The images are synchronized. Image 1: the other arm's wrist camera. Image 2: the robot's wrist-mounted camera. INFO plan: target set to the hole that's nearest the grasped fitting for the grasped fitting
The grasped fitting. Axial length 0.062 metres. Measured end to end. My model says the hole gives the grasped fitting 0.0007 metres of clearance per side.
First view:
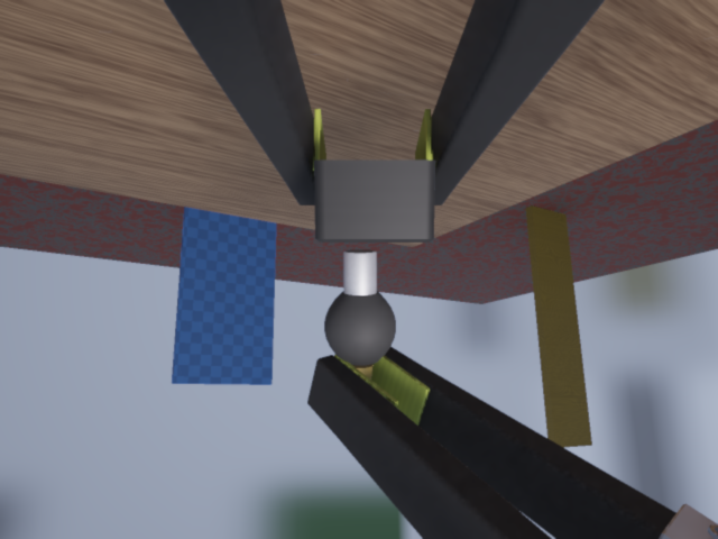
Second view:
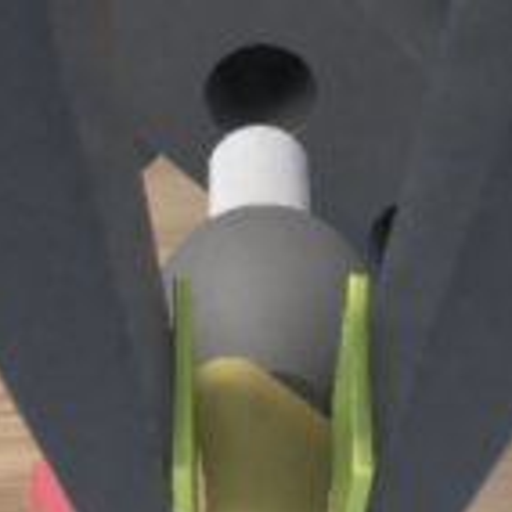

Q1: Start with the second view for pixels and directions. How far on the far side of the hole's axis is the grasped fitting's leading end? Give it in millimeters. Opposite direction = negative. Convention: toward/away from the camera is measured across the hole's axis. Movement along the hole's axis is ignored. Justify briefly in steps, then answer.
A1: The second view: tip at (259, 167), hole at (260, 95)
The first view: tip at (360, 251), hole at (368, 230)
Let g be the gap along the axis, d the offset away from the second view's camera, and s the offset to the right in the second view
s ≈ -0.3 mm
In the second view it looks 6.6 mm out along the axis: 0.6 g + 0.8 d = 6.6
In the first view it looks 6.5 mm out along the axis: 1.0 g - 0.05 d - 0.05 s = 6.5
Solving: g = 6.6 mm, d = 3.3 mm
So: 3.3

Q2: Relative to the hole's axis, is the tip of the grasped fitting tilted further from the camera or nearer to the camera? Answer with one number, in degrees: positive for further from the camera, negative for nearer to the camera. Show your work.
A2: If it were straight, the grasped fitting would be seen about 39° from end-on
It's seen about 39° from end-on
Its rear end leans 39 - 39 = 0°
So: 0
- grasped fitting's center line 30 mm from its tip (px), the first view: (360, 346)
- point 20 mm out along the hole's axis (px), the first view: (368, 295)
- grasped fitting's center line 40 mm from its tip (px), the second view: (265, 461)
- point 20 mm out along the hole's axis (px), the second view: (264, 230)
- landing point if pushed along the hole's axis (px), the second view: (258, 124)
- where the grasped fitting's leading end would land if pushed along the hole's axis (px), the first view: (360, 229)

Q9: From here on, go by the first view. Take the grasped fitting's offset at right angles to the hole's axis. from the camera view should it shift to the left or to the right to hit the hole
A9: to the right

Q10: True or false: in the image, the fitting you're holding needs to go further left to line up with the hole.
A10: False
